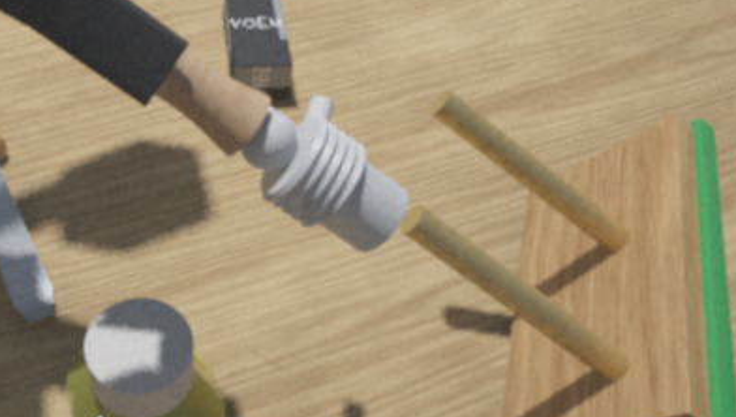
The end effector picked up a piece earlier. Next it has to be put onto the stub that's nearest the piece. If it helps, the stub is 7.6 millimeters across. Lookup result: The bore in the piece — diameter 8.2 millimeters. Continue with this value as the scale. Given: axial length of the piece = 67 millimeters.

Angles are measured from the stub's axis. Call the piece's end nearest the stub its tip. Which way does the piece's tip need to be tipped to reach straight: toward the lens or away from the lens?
Toward the lens, by 3°.
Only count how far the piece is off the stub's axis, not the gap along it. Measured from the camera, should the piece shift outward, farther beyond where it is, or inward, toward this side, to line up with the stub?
Outward
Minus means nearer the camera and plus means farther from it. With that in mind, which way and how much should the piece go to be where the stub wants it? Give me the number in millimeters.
+6.8 mm
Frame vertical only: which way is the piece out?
Toward the bottom
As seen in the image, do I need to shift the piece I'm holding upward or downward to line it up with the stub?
upward
